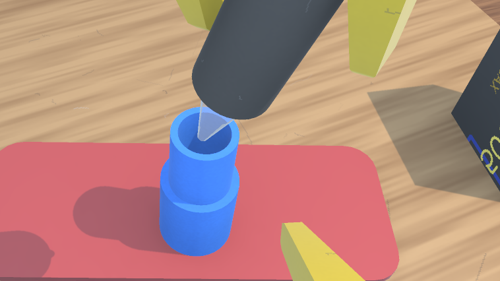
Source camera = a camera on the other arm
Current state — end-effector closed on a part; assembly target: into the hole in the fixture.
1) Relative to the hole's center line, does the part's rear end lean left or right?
right
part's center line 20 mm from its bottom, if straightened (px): (210, 59)
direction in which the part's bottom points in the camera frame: [-0.24, 0.51, 0.83]
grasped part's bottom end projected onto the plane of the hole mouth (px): (197, 182)
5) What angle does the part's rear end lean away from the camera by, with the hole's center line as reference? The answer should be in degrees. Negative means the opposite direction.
-6
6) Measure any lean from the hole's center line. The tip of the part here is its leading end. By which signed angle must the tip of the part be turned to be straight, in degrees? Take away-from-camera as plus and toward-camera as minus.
-6°
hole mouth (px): (204, 132)
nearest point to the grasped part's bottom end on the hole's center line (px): (209, 85)
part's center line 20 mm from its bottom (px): (237, 74)
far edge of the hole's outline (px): (206, 112)
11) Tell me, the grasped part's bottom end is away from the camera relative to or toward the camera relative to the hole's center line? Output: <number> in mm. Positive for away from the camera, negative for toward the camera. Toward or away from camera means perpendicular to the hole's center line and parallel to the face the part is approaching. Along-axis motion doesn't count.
-13.4
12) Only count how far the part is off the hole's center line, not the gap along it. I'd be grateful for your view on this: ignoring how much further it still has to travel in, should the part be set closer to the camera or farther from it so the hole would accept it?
farther
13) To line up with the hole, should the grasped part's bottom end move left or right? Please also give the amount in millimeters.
0.4 mm right
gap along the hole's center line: 15.0 mm
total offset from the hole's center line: 13.4 mm
